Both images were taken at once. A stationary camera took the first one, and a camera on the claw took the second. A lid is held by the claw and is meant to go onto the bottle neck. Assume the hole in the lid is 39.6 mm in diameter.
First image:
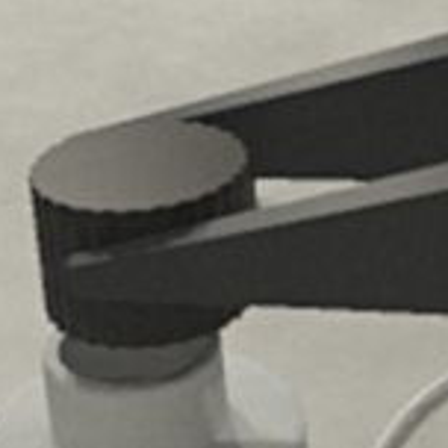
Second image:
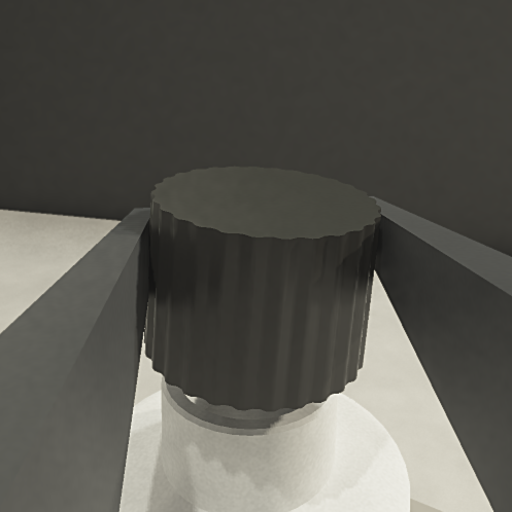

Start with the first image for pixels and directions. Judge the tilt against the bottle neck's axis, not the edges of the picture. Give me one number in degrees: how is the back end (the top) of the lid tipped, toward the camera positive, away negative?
-3.0°
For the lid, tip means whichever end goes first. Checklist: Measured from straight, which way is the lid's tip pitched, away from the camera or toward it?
The tip is pitched 3.0° toward the camera.
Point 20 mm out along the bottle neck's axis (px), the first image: (122, 260)
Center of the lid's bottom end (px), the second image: (254, 339)
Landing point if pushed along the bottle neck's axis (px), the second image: (253, 385)
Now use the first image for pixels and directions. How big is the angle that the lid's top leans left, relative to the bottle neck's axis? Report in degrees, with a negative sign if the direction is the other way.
-0.3
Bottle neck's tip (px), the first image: (131, 343)
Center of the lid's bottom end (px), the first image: (151, 297)
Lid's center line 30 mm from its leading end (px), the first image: (138, 165)
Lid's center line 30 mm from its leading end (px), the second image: (266, 198)
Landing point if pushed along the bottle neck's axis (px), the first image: (156, 339)
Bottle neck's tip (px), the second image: (250, 371)
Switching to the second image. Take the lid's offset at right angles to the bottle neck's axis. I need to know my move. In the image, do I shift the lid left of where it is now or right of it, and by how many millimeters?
Left of it, 1 mm
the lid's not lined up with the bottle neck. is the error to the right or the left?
to the right
